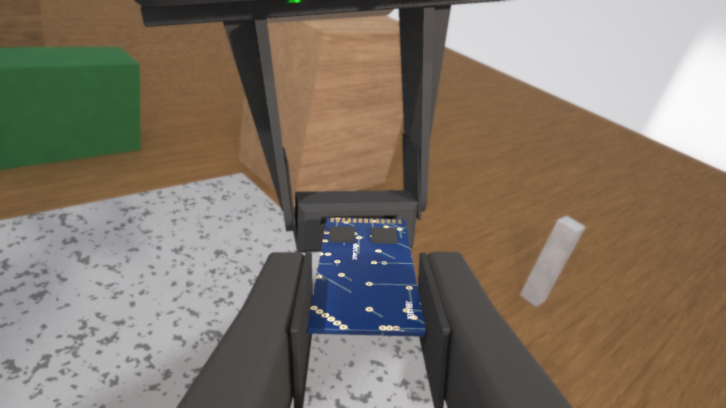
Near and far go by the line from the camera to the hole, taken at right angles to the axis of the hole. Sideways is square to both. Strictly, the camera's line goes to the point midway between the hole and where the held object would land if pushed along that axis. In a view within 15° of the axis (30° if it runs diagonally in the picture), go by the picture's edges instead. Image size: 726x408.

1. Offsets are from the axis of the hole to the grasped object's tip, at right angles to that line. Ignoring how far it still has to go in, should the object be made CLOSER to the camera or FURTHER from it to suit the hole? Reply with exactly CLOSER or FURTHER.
FURTHER
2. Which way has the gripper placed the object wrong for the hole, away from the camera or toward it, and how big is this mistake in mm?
Toward the camera, 4 mm.
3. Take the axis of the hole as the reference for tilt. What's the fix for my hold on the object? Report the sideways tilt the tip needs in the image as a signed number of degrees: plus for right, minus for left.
-11°
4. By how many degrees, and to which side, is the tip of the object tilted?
11° to the right
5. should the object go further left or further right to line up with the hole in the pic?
further left
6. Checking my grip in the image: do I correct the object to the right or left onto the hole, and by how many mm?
Left, 2 mm
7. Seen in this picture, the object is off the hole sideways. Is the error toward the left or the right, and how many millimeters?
Toward the right, 2 mm
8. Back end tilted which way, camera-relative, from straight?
Toward the camera.
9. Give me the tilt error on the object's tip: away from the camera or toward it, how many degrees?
Away from the camera, 6°
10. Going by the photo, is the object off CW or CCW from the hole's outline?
It's off 2° CCW.
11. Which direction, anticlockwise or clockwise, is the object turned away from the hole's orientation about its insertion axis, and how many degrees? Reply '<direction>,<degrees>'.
anticlockwise,2
